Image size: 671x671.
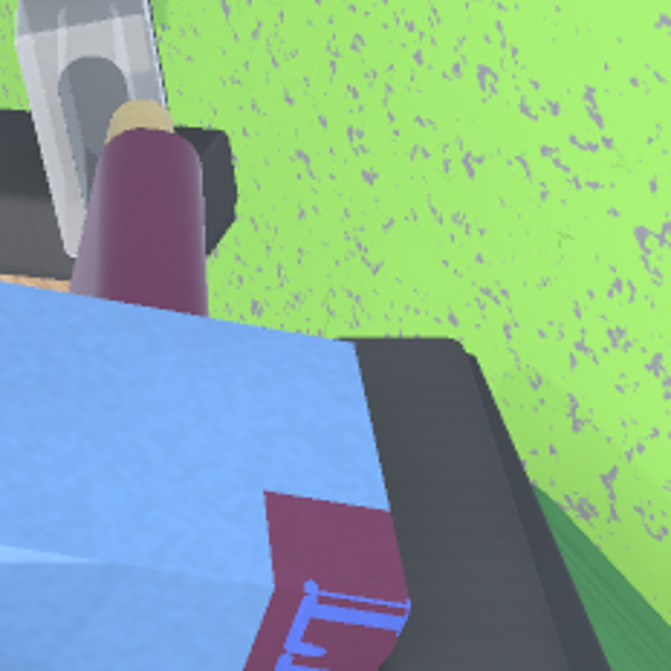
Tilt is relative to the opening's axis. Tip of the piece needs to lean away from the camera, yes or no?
No
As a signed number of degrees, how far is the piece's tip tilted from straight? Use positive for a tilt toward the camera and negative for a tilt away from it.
-2°
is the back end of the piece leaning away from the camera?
no
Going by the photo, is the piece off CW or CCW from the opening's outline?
It's off 22° CW.
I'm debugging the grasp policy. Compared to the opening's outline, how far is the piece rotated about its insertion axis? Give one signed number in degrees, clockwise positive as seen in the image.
22°
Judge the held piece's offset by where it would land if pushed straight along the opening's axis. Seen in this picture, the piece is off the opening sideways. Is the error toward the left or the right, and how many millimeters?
Toward the right, 1.6 mm
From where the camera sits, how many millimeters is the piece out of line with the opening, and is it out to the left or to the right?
1.6 mm, to the right
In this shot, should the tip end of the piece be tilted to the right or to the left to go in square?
It should be tilted to the left.
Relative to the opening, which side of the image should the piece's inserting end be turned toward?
Left
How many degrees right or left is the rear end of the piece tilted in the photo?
2° left.
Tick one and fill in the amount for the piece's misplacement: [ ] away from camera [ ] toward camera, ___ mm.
Away from camera, 2.0 mm
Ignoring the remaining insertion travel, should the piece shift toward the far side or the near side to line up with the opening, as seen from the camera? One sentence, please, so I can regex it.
It should shift toward the near side.
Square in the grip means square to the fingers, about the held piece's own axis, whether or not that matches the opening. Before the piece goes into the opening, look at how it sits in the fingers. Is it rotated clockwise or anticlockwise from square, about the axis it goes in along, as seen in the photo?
It's rotated clockwise from square.
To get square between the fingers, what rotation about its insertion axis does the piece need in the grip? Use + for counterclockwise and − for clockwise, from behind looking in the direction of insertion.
11°
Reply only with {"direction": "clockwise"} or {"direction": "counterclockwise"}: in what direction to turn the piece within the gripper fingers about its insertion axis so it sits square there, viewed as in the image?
{"direction": "counterclockwise"}
